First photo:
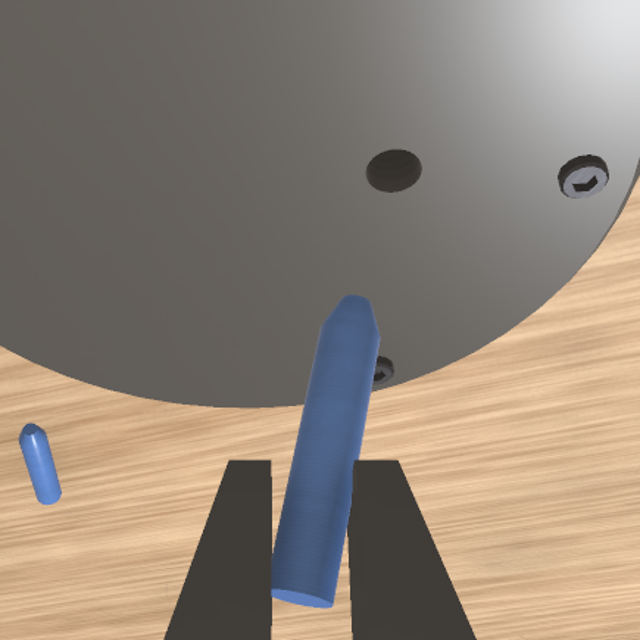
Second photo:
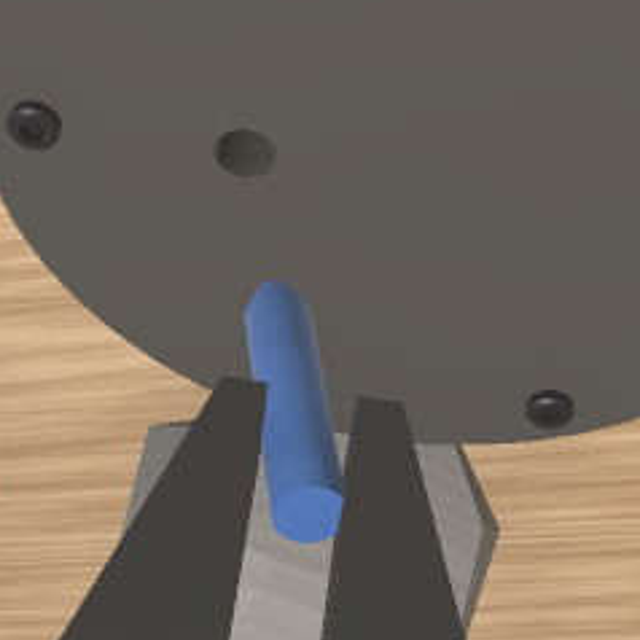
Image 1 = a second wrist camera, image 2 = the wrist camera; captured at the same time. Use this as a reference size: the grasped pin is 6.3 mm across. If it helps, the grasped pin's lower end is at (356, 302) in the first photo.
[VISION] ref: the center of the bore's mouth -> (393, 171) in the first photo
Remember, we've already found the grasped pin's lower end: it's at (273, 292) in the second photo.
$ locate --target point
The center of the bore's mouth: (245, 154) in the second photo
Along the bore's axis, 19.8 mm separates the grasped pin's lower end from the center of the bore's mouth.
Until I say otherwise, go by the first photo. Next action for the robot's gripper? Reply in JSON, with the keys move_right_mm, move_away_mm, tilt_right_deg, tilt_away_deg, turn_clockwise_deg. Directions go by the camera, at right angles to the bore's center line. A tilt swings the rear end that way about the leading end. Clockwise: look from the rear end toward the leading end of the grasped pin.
{"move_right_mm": 5.6, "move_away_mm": 0.2, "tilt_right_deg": 14, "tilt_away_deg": -10, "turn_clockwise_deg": 0}
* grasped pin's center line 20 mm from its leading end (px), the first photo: (321, 483)
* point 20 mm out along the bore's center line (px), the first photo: (409, 299)
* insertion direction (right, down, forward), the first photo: [0.00, -0.80, 0.60]
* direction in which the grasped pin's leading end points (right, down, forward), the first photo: [0.21, -0.88, 0.42]
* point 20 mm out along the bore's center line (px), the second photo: (216, 291)
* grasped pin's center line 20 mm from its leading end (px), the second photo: (295, 427)
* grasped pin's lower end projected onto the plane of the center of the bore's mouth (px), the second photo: (298, 156)
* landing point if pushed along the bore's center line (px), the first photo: (346, 176)

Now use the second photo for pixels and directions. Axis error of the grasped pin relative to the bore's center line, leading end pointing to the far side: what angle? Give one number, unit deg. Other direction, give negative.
12

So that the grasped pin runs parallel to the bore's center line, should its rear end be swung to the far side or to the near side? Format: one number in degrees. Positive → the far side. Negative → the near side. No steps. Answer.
12

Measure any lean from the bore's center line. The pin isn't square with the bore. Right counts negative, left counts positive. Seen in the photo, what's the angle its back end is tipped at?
-11°
